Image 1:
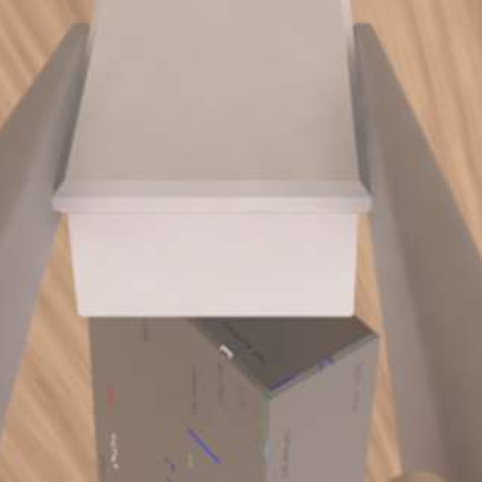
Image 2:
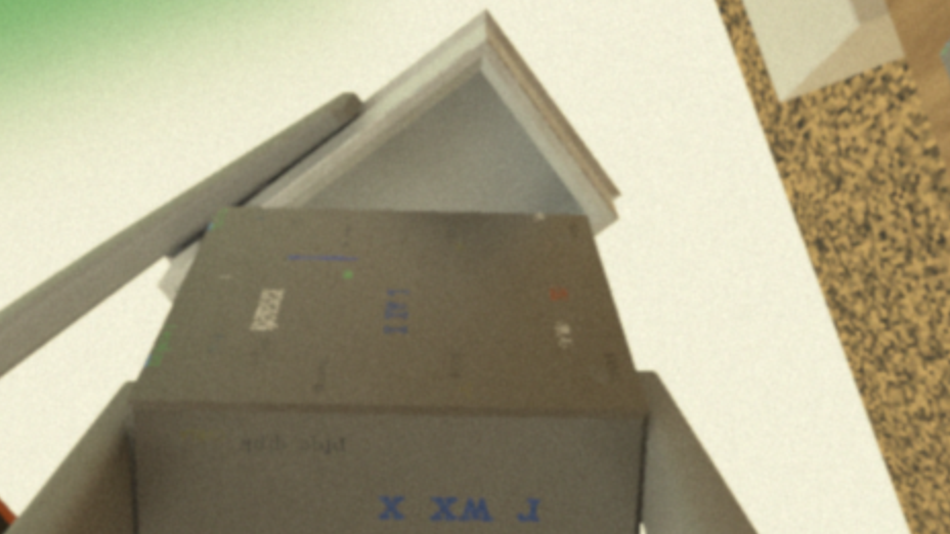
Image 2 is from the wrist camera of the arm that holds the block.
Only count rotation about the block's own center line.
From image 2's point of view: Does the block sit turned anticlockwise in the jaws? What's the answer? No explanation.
no
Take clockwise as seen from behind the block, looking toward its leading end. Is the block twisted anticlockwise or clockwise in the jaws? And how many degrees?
clockwise, 2.5°
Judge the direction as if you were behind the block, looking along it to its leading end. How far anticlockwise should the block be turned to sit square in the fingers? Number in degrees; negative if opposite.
2.5
